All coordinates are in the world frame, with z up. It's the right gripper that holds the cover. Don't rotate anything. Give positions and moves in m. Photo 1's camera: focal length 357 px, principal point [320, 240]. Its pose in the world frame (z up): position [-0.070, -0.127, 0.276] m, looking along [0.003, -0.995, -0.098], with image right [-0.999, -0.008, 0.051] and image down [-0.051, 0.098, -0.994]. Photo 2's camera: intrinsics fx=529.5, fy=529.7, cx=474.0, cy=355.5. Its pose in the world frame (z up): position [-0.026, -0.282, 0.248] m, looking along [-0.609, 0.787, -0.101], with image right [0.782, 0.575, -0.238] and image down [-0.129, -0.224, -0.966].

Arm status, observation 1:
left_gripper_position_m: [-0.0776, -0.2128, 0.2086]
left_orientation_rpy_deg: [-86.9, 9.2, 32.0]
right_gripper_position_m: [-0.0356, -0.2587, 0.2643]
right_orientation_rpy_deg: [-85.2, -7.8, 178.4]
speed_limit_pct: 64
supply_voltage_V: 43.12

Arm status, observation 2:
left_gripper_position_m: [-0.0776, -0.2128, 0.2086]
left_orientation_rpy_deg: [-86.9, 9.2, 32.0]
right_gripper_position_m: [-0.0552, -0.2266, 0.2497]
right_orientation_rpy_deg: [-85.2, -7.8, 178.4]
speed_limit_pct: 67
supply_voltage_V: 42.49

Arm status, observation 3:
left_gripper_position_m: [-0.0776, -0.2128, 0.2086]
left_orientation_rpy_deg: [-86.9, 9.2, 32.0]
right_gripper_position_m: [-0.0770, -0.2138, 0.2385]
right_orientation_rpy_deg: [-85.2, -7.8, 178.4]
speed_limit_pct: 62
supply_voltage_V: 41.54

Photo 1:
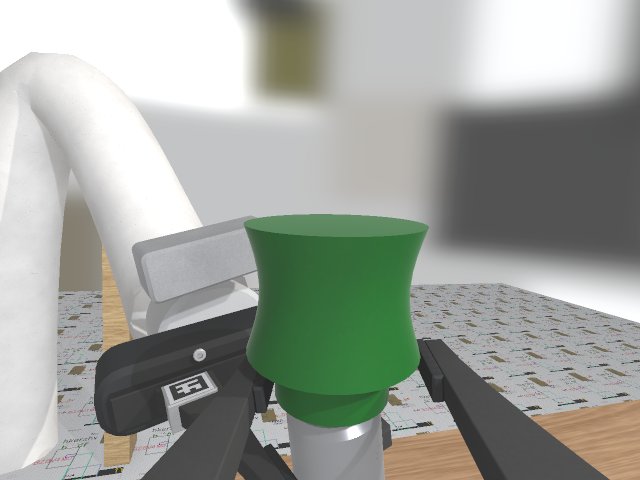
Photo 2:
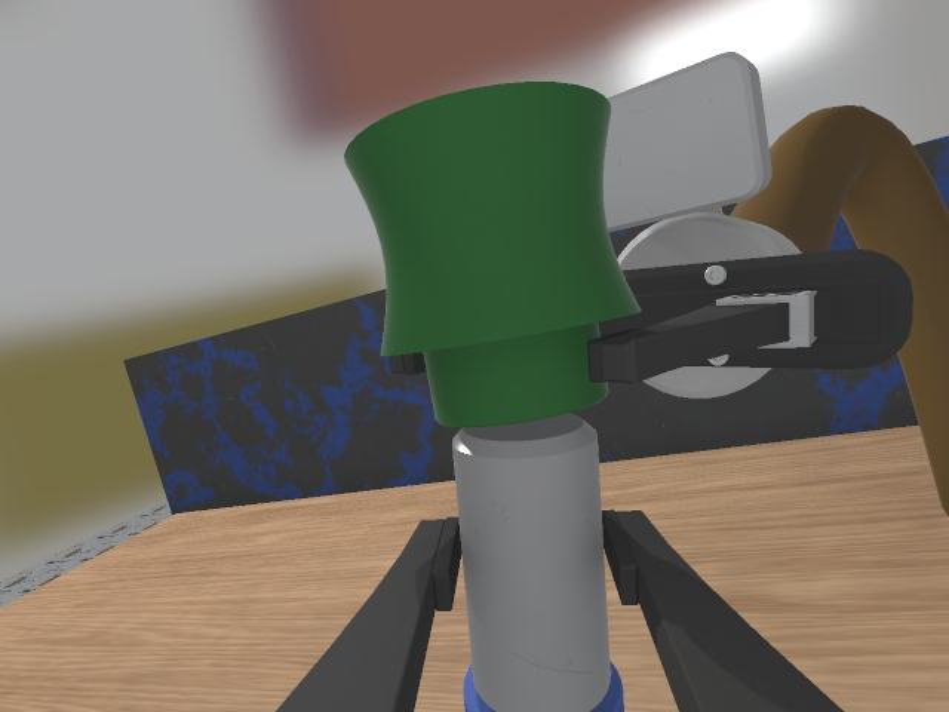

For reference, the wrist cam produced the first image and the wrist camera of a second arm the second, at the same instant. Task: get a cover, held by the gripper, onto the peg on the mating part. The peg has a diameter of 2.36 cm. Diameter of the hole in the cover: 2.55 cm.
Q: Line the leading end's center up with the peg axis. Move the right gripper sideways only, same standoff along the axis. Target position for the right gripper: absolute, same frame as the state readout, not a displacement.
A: [-0.0770, -0.2138, 0.2385]
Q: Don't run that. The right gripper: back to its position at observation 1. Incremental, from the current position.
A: [0.0414, -0.0449, 0.0258]
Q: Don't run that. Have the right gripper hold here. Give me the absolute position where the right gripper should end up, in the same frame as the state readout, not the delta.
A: [-0.0770, -0.2138, 0.2385]
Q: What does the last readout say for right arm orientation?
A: [-85.2, -7.8, 178.4]
